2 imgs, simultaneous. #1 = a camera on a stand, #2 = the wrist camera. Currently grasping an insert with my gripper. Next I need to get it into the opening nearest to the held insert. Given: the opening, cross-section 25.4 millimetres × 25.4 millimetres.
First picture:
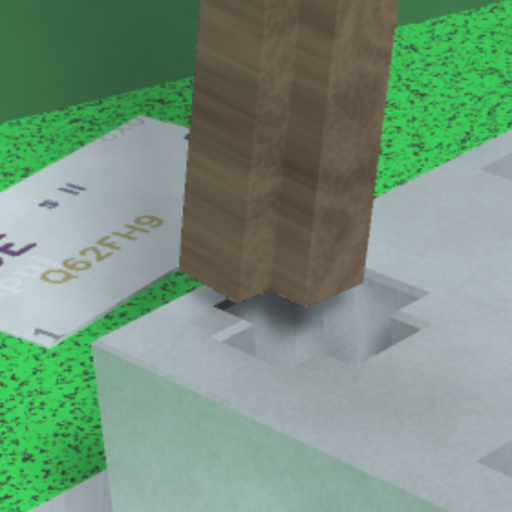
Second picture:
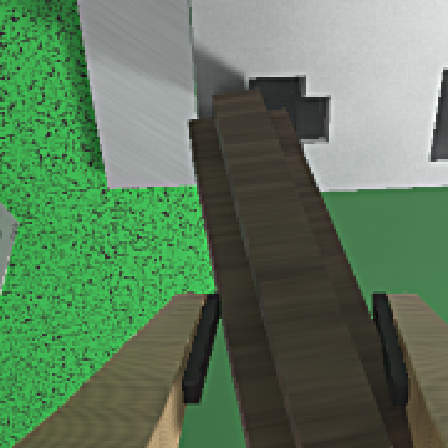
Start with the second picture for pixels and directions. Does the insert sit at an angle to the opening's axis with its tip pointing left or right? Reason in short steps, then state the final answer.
Tip at (238, 133)
50 mm back along its center line: (275, 262)
If it were straight, that would be at (244, 285)
The difference has a component of 32.7 px right
At about 5.16 px/mm, that's 32.7 / 5.16 = 6.3 mm
Its tail end leans asin(6.3 / 50) = 7° that way, so its tip points left
Final answer: Left
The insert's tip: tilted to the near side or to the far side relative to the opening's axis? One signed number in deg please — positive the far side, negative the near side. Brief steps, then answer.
Tip at (238, 133)
50 mm back along its center line: (275, 262)
If it were straight, that would be at (244, 285)
The difference has a component of 18.3 px to the near side
At about 3.5 px/mm, that's 18.3 / 3.5 = 5.2 mm
Its tail end leans asin(5.2 / 50) = 6° that way, so its tip points to the far side
Final answer: 6
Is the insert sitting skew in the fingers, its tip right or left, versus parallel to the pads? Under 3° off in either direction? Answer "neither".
Left
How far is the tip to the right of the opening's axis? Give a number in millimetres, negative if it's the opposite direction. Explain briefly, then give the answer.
Tip at (238, 133), opening at (275, 121)
Gap along the axis ≈ 4.7 mm
Pushed straight in, it lands at (237, 122)
Its miss has a component of 37.9 px left
Scale that way ≈ 3.98 px/mm
Offset = 37.9 / 3.98 = 9.5 mm
Final answer: -9.5
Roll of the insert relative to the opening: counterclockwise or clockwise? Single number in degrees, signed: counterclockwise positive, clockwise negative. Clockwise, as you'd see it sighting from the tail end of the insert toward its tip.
1
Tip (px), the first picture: (270, 264)
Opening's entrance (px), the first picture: (320, 314)
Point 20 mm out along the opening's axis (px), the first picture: (310, 181)
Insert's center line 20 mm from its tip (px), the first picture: (283, 131)
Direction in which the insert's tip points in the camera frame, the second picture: [-0.21, -0.54, 0.82]
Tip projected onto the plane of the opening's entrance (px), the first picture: (272, 294)
